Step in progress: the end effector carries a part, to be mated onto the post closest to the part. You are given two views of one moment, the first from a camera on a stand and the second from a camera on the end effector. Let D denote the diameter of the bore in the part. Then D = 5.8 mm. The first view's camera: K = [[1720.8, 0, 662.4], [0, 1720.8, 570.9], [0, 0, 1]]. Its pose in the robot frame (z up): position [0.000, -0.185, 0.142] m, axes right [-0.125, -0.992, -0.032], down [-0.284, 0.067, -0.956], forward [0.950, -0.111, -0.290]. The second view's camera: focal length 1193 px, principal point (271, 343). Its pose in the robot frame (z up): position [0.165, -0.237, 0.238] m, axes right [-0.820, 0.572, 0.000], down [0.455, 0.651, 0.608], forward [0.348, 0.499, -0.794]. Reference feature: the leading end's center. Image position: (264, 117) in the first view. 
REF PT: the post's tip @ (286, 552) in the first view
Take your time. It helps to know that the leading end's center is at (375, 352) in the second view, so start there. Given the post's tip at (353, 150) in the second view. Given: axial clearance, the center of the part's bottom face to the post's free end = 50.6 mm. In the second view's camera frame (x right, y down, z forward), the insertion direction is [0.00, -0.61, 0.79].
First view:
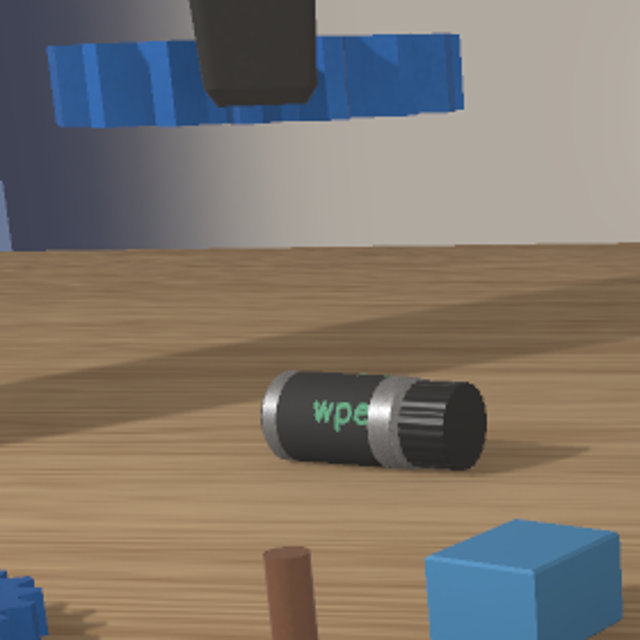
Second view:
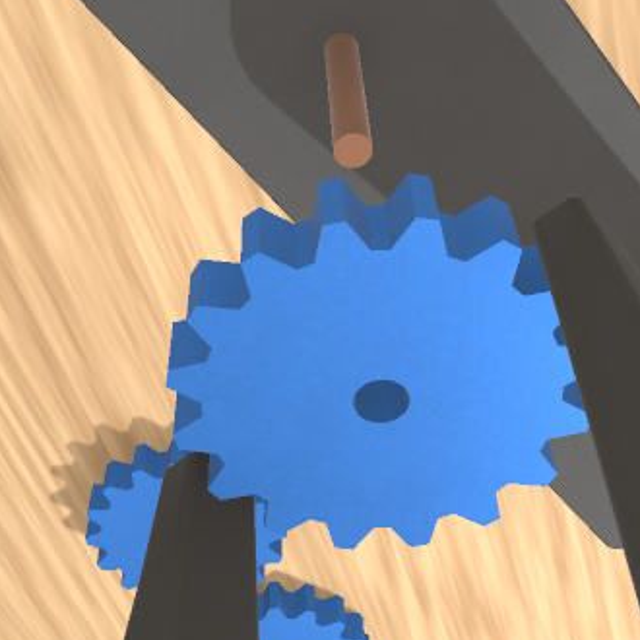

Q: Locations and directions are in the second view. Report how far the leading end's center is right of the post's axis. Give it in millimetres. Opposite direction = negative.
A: 0.0

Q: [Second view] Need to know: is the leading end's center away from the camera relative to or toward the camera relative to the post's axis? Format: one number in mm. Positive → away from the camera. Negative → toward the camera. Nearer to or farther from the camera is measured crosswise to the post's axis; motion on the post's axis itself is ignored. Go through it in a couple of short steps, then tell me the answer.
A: The second view: leading end at (375, 352), post at (353, 150)
The first view: leading end at (264, 117), post at (286, 552)
Let g be the gap along the axis, d the offset away from the second view's camera, and s the offset to the right in the second view
s ≈ 0.0 mm
In the second view it looks 21.7 mm out along the axis: 0.48 g + 0.88 d = 21.7
In the first view it looks 48.3 mm out along the axis: 0.96 g + 0.14 d - 0.22 s = 48.3
Solving: g = 50.8 mm, d = -3.0 mm
Answer: -3.0

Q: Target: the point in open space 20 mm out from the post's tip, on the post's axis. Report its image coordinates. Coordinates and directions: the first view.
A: (270, 388)

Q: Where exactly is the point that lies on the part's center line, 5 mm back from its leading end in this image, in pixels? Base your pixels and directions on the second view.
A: (379, 382)

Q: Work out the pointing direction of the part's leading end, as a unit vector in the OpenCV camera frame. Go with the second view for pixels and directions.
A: [0.00, -0.61, 0.79]

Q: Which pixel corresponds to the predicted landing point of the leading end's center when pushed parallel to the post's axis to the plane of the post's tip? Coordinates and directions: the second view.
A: (350, 133)

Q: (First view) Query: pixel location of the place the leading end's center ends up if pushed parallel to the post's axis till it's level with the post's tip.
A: (306, 553)
